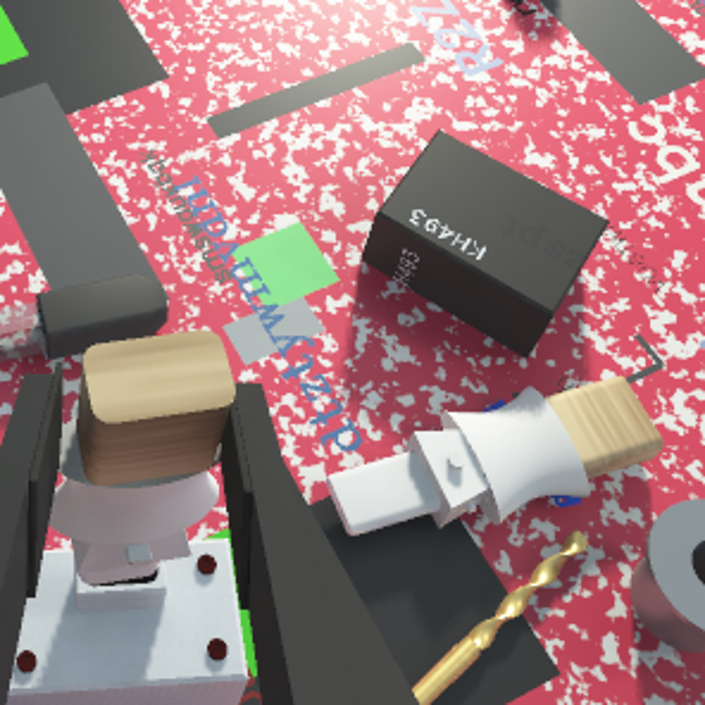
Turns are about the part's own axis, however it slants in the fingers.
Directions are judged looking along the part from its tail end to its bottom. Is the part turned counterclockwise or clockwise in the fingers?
Counterclockwise
